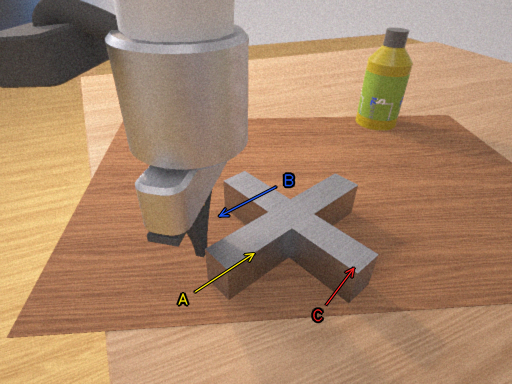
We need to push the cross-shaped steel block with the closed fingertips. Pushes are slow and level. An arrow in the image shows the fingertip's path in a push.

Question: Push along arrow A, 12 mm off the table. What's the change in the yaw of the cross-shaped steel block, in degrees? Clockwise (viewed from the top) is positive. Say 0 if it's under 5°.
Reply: 0
